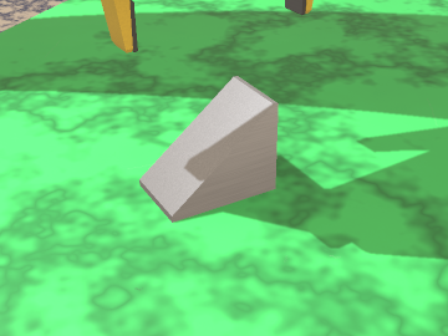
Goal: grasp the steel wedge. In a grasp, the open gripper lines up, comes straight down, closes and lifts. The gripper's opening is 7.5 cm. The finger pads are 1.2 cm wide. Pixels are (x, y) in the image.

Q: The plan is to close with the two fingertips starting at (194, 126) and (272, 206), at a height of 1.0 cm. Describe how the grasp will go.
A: It's held firmly, and lifts cleanly.
